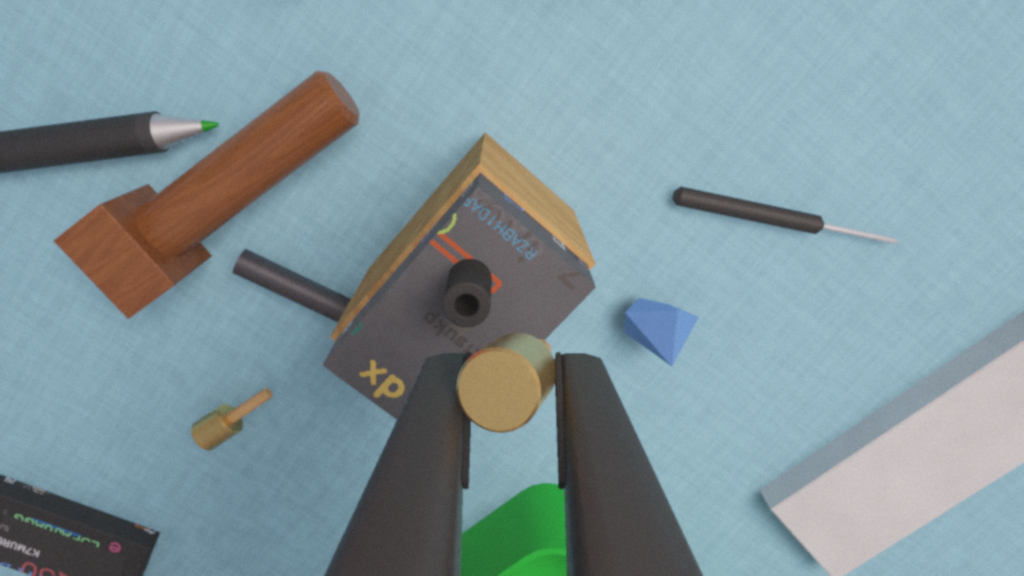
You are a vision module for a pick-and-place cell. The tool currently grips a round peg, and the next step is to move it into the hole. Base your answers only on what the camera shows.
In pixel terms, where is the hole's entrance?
(466, 305)

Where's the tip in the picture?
(540, 350)

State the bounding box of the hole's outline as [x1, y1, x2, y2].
[454, 294, 478, 317]

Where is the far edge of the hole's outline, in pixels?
(466, 317)

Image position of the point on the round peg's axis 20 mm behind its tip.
(517, 372)

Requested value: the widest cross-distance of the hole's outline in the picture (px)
24 px

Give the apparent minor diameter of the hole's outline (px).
23 px

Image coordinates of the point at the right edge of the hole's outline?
(478, 305)

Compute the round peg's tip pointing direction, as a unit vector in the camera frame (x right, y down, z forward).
[0.22, -0.09, 0.97]

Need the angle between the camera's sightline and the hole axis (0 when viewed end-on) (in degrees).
21 degrees

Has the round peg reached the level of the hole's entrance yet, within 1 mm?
No

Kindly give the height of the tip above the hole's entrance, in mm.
25.0 mm

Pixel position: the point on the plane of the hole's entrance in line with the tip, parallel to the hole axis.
(534, 302)

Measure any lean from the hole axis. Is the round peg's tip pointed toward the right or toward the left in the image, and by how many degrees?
Toward the right, 14°

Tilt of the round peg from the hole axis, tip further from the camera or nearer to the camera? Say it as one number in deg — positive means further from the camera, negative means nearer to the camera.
+14

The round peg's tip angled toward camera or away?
away

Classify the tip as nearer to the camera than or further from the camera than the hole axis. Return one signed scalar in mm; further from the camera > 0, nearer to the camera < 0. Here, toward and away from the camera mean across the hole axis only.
-0.8

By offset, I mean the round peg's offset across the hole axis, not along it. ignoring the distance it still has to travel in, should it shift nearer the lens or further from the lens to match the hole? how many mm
further from the lens, 0.8 mm

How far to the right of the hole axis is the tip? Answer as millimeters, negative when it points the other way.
+15.0

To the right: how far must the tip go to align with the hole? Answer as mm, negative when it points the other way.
-15.0

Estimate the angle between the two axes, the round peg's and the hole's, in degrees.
20 degrees

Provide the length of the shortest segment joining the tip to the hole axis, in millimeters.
15.0 mm
